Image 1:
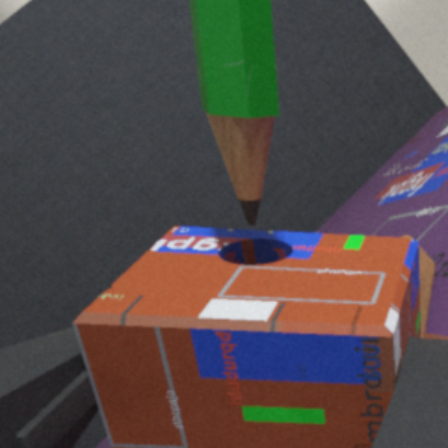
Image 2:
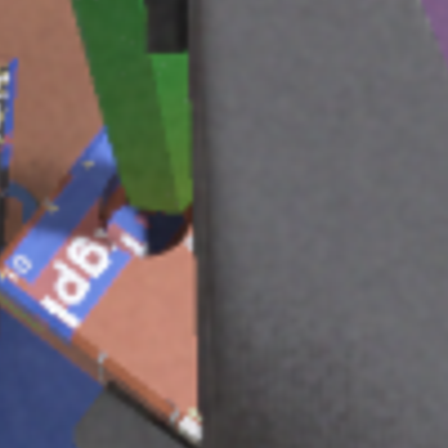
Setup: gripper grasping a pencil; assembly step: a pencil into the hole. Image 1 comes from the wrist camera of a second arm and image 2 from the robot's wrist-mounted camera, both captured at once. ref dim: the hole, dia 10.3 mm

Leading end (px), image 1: (252, 224)
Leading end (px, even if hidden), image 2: (171, 207)
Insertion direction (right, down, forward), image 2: [-0.05, 0.36, 0.93]
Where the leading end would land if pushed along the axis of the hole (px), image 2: (171, 217)
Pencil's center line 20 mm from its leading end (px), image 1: (236, 65)
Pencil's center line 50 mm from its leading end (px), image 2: (138, 49)
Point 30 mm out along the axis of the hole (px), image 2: (144, 146)

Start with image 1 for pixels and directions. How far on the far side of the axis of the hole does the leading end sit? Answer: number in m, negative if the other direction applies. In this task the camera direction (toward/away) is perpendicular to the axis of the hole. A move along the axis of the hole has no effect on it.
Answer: -0.0027
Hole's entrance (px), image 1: (256, 251)
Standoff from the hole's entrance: 0.0050 m

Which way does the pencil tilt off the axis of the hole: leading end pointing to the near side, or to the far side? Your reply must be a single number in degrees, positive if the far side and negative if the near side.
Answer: -5
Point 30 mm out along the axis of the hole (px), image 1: (220, 18)
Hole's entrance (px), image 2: (146, 208)
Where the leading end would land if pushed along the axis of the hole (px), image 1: (257, 258)
